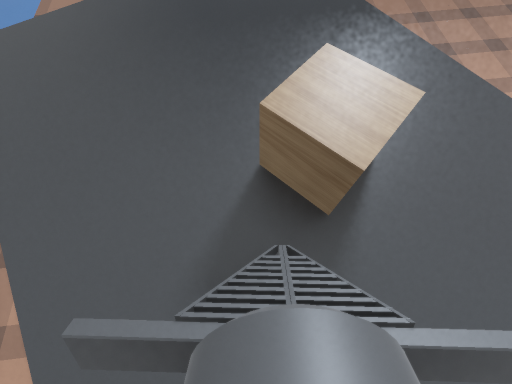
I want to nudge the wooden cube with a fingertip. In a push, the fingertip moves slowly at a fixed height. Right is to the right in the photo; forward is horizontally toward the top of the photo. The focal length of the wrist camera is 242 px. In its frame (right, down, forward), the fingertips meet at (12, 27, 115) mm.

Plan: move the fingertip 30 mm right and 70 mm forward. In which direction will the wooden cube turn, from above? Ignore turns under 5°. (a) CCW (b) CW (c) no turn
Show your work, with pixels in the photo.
The push goes from (281, 248) to (328, 129).
In the photo, it goes mostly up.
The center of mass is at (327, 134). Projected to the push's height, it's at (334, 119).
The push's line passes through the center of mass.
Pushing up, through the center of mass, slides it with almost no turn.
Answer: c
